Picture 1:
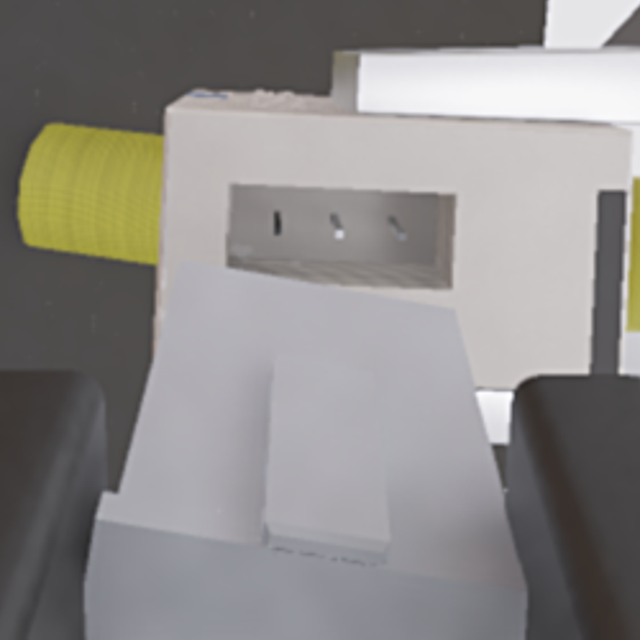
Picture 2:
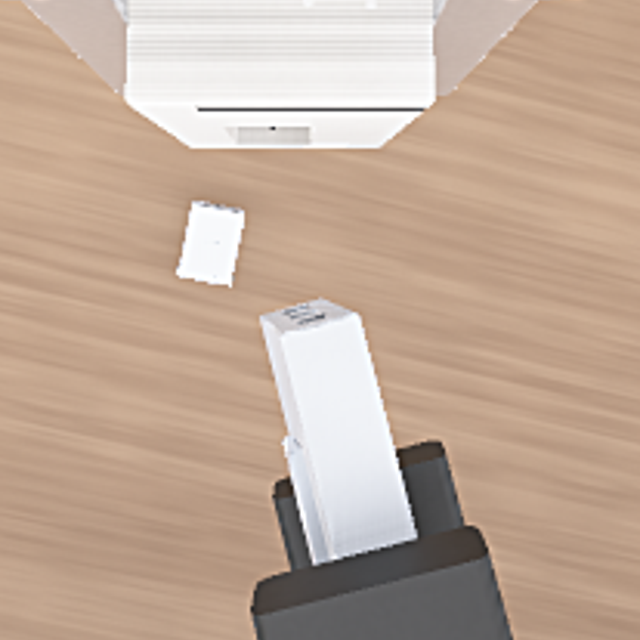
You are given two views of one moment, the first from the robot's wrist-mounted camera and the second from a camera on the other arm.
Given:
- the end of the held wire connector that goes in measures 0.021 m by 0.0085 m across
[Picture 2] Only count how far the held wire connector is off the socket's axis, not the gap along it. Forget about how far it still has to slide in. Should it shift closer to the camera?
Yes

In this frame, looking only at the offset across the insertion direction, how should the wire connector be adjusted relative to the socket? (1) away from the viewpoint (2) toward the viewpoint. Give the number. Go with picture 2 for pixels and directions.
2

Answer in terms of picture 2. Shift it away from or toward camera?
Toward

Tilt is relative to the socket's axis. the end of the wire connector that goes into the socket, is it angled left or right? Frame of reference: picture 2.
left

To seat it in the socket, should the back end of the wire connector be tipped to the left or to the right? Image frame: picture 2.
left

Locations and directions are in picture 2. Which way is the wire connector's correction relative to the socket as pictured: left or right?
Left
